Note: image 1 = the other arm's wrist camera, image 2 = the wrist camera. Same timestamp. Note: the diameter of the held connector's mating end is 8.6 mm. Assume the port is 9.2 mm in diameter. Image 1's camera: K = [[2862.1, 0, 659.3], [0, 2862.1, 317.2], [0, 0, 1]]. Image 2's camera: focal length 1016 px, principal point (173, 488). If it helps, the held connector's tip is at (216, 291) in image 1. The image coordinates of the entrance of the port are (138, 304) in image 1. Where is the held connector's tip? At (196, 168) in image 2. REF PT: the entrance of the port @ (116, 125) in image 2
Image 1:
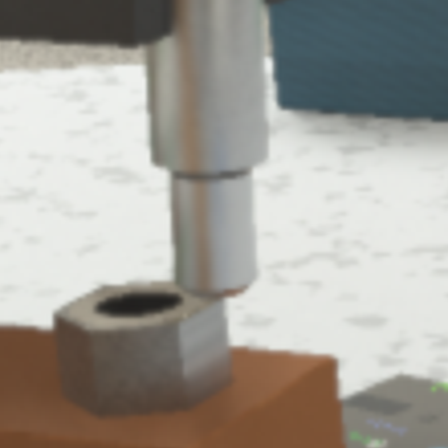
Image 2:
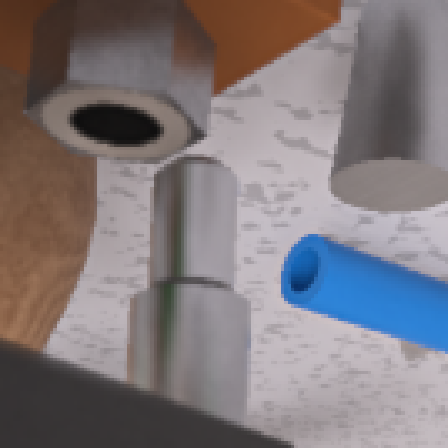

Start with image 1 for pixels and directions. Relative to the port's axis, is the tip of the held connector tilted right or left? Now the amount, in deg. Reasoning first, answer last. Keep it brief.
Tip at (216, 291)
20 mm back along its center line: (207, 100)
If it were straight, that would be at (196, 102)
The difference has a component of 10.4 px right
At about 10.03 px/mm, that's 10.4 / 10.03 = 1.0 mm
Its back end leans asin(1.0 / 20) = 3° that way, so its tip points left
Final answer: Left, 3°

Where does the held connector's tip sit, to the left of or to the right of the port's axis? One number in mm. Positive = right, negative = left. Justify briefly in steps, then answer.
Tip at (216, 291), port at (138, 304)
Gap along the axis ≈ 1.8 mm
Pushed straight in, it lands at (218, 307)
Its miss has a component of 78.9 px right
Scale that way ≈ 9.79 px/mm
Offset = 78.9 / 9.79 = 8.1 mm
Final answer: 8.1

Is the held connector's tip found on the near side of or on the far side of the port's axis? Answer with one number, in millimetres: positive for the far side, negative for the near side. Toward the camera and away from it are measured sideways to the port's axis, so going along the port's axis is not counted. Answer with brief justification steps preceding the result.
Image 1: tip at (216, 291), port at (138, 304)
Image 2: tip at (196, 168), port at (116, 125)
Let g be the gap along the axis, d the offset away from image 1's camera, and s the offset to the right in image 1
s ≈ 8.1 mm
In image 1 it looks 0.5 mm out along the axis: 0.96 g + 0.29 d = 0.5
In image 2 it looks 3.0 mm out along the axis: 0.9 g - 0.43 d - 0.05 s = 3.0
Solving: g = 1.8 mm, d = -4.2 mm
Final answer: -4.2

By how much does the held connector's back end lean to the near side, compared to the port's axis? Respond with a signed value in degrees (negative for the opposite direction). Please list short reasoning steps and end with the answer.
If it were straight, the held connector would be seen about 73° from end-on
It's seen about 74° from end-on
Its back end leans 74 - 73 = 1° to the far side, so its tip points to the near side
Final answer: -1
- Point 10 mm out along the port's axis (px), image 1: (128, 212)
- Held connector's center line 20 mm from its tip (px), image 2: (188, 363)
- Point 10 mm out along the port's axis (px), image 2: (105, 225)
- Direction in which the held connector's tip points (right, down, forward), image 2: [0.04, -0.99, 0.12]
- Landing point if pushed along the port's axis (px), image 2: (198, 151)
